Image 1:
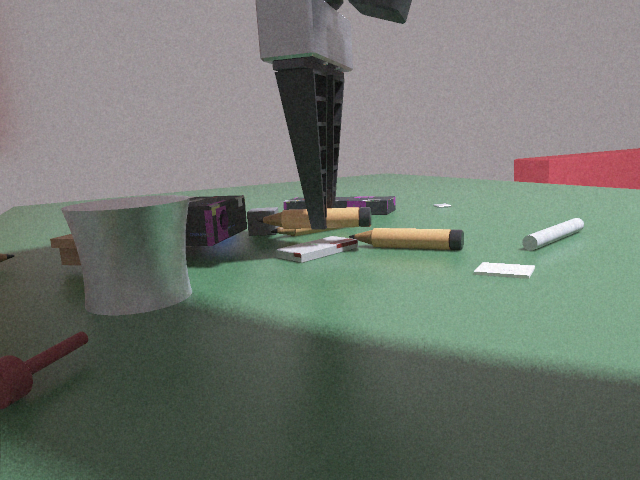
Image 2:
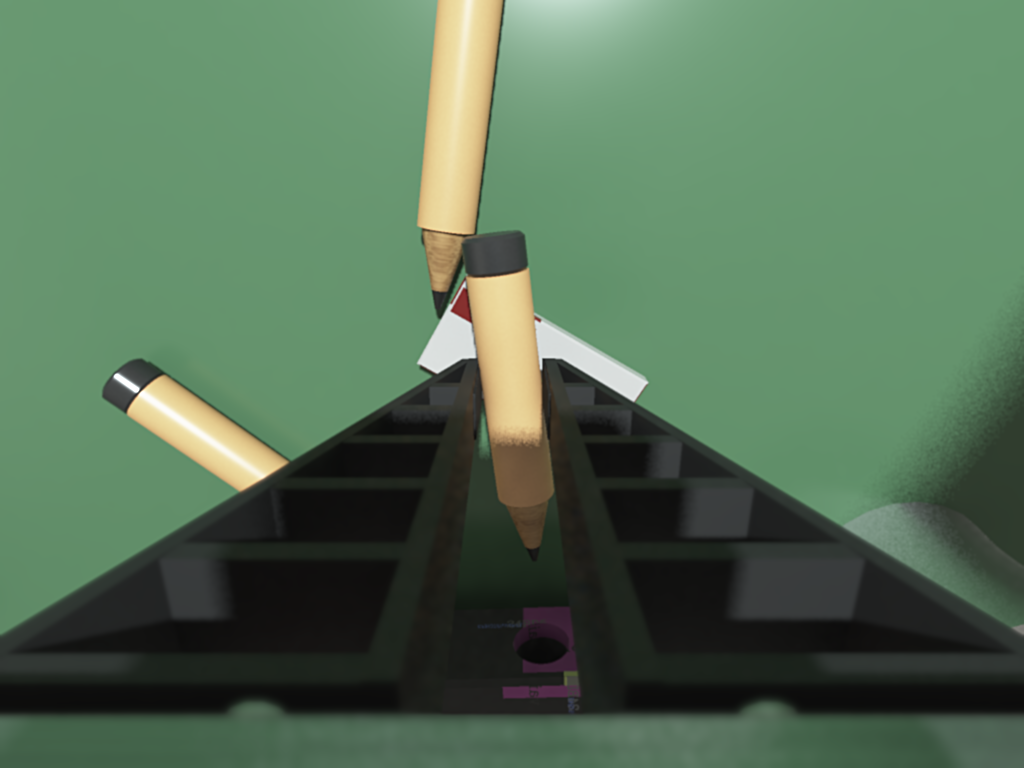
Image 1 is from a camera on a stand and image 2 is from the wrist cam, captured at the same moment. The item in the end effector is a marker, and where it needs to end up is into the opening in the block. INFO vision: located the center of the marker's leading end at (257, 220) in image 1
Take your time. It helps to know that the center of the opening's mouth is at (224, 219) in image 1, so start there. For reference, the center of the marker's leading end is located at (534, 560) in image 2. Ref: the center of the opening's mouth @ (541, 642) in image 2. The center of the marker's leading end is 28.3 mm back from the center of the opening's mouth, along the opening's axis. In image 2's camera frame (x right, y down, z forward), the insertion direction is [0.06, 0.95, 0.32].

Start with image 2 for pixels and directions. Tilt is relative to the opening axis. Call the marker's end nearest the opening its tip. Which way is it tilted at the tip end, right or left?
right

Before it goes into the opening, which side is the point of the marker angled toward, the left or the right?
It's angled toward the right.

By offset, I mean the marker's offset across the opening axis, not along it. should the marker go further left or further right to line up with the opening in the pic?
further right

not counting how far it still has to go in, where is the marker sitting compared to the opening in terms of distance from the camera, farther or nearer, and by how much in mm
farther, 1 mm

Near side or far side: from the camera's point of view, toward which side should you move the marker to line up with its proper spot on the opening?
Near side

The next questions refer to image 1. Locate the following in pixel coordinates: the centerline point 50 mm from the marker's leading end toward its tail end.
(318, 218)

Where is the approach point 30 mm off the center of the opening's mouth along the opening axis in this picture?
(258, 219)

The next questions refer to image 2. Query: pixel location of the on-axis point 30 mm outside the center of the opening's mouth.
(537, 557)

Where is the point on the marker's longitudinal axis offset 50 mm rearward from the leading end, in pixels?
(513, 396)

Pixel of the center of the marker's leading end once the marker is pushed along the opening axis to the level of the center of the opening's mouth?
(538, 639)

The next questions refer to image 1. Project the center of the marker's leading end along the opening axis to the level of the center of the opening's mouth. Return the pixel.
(224, 221)

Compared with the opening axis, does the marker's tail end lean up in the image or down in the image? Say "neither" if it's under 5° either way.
neither

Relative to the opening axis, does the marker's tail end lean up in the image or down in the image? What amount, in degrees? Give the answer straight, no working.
0°

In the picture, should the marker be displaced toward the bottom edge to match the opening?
No
